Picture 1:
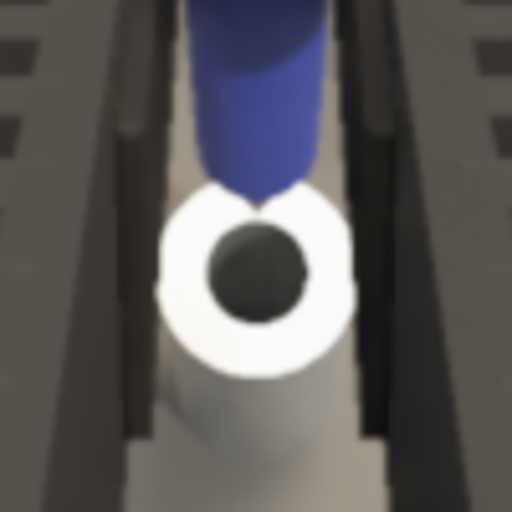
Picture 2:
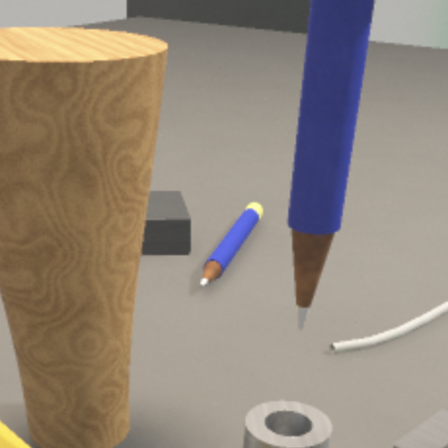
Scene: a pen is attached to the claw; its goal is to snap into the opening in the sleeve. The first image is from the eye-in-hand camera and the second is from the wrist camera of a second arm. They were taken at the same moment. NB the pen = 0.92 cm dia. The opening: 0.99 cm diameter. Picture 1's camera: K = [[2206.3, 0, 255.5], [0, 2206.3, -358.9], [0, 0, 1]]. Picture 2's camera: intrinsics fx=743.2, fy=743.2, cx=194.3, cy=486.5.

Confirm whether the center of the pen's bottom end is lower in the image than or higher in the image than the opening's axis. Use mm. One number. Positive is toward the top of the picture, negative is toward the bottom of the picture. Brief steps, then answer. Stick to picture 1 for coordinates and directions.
Leading end at (257, 210), opening at (257, 272)
Gap along the axis ≈ 21.1 mm
Pushed straight in, it lands at (257, 271)
Its miss has a component of 0.5 px toward the top of the picture
Scale that way ≈ 11.15 px/mm
Offset = 0.5 / 11.15 = 0.0 mm
Answer: 0.0
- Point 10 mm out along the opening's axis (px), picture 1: (257, 244)
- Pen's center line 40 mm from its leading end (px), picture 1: (256, 52)
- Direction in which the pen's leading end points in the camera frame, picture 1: [0.00, 0.49, 0.87]
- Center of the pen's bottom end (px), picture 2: (300, 328)
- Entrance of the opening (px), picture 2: (288, 423)
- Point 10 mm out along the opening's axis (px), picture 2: (294, 380)
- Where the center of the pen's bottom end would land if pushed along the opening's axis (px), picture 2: (288, 423)
